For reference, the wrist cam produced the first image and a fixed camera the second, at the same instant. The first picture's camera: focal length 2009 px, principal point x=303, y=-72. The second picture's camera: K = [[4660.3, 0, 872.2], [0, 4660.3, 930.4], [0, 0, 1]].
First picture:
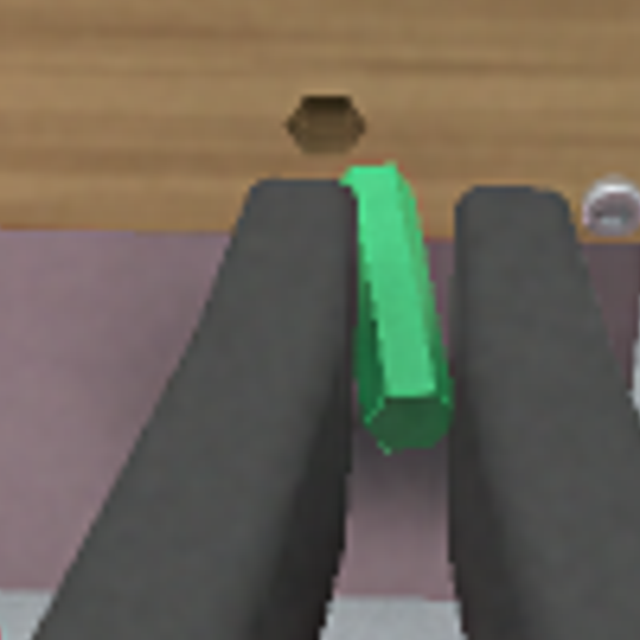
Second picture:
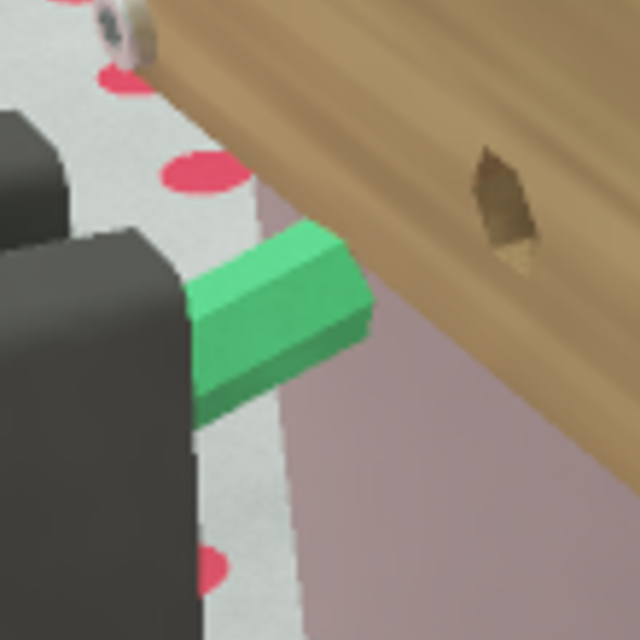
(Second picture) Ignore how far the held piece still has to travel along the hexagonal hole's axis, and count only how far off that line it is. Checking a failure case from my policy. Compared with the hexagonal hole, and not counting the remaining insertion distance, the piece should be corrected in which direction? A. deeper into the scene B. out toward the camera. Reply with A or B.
A
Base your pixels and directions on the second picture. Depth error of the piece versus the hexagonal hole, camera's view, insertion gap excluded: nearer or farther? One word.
nearer
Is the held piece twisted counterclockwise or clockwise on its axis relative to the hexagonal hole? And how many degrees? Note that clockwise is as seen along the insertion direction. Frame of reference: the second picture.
Counterclockwise, 2 deg
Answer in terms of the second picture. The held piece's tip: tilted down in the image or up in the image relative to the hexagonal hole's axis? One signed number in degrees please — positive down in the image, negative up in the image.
-9
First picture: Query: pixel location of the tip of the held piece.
x=370, y=191
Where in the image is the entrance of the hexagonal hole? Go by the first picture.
x=326, y=126
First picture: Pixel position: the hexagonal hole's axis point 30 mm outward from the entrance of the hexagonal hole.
x=328, y=334
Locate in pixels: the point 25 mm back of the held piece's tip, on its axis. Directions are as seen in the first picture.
x=409, y=414
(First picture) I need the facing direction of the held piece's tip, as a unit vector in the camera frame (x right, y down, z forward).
[-0.09, -0.57, 0.81]
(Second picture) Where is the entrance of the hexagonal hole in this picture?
x=505, y=212
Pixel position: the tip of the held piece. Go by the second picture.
x=339, y=277
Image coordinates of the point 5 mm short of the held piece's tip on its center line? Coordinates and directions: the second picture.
x=265, y=317
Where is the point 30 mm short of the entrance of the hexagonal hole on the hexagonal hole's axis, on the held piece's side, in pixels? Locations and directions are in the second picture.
x=27, y=367
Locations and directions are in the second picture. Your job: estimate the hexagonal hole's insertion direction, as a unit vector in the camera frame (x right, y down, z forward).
[0.83, -0.35, 0.43]
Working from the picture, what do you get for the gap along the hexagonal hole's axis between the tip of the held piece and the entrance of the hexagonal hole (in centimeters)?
1.26 cm
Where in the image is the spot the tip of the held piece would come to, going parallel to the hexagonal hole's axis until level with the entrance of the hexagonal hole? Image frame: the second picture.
x=536, y=212
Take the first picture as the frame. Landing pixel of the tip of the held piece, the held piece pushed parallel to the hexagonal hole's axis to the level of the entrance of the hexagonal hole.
x=367, y=112
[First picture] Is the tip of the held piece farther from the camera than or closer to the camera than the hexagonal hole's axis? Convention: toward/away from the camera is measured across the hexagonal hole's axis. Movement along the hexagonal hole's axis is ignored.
Closer
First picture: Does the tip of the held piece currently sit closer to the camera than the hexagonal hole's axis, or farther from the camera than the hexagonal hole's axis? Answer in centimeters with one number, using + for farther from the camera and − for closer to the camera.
-0.14
